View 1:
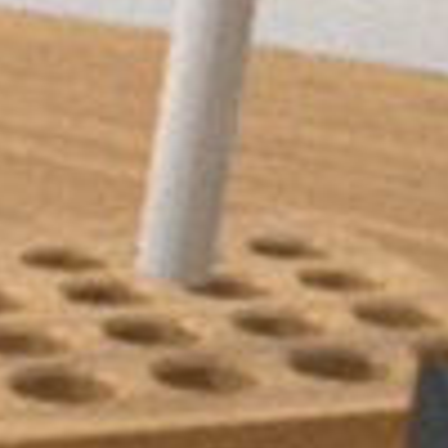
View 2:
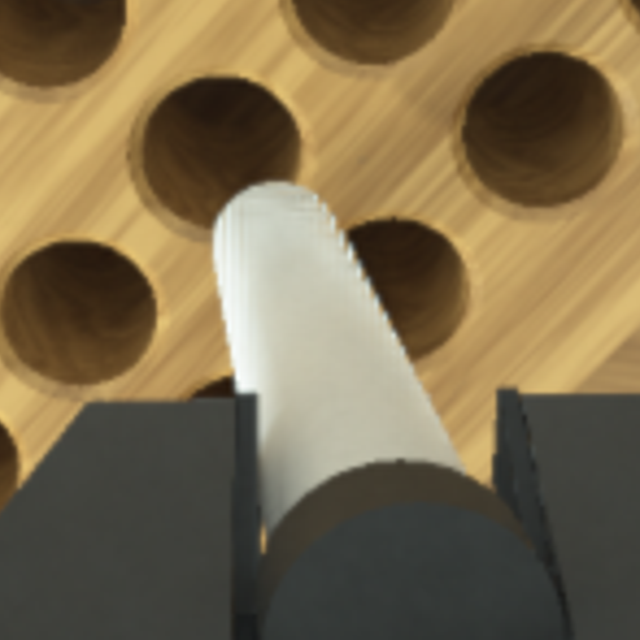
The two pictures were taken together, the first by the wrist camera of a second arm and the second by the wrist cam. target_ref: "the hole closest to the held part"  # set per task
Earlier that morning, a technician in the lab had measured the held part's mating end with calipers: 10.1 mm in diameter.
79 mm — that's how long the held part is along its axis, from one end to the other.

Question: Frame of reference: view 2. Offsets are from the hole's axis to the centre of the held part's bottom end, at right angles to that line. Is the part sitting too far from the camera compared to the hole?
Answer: Yes

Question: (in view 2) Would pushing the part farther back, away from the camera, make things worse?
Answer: Yes

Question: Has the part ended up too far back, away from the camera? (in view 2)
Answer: Yes

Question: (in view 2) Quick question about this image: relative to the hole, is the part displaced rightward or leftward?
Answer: It's displaced rightward.

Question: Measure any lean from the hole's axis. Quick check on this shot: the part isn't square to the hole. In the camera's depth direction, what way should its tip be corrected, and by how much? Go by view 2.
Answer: Toward the camera, 7°

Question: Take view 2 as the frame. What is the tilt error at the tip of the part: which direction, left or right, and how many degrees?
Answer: Left, 4°

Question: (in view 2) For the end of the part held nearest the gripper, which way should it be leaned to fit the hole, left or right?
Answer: left

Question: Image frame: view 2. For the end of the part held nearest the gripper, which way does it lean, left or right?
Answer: right
